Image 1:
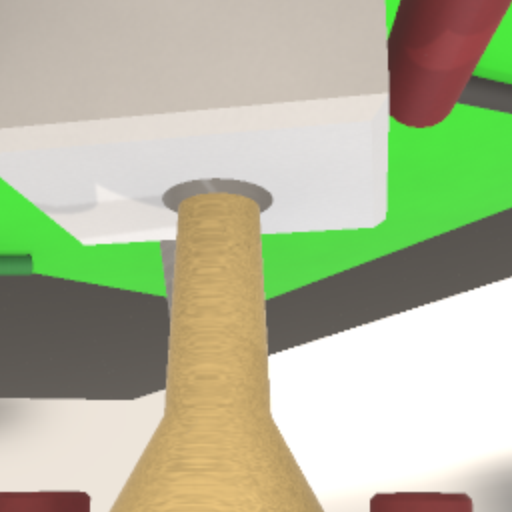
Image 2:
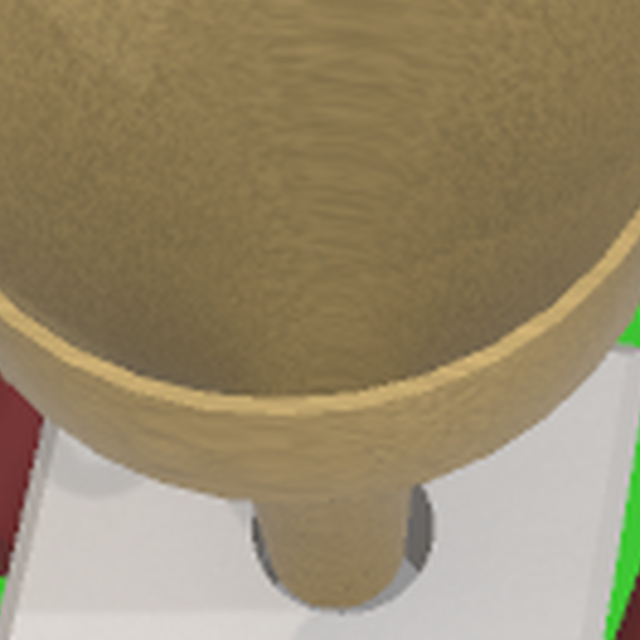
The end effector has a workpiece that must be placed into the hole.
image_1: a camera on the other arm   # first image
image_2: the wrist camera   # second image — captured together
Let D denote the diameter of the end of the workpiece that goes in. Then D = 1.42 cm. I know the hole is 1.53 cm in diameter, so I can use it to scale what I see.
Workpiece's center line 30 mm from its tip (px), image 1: [217, 423]
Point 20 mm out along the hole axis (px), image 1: [217, 342]

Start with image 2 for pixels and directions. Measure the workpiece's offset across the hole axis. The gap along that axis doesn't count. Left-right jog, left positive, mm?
-1 mm

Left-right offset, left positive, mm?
1 mm

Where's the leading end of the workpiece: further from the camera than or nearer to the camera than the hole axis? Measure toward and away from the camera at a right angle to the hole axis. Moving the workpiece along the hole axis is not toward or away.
Nearer
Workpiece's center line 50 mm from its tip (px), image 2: [303, 189]
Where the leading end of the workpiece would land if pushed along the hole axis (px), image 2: [336, 546]

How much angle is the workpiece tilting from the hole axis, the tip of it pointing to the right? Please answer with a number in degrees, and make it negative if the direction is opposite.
0

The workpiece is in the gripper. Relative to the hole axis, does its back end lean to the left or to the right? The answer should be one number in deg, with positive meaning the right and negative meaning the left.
0
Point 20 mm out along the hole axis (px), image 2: [333, 416]
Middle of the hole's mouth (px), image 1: [217, 200]

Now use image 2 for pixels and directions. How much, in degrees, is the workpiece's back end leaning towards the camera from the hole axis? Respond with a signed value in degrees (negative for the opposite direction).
0
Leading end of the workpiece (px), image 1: [219, 208]
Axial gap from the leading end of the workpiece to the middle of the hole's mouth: 0 mm
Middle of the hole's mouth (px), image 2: [343, 527]
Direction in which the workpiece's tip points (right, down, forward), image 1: [0.00, -0.98, 0.20]
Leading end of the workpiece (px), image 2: [336, 544]
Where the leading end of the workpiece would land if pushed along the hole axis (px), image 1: [219, 205]
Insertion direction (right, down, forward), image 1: [0.00, -0.98, 0.20]
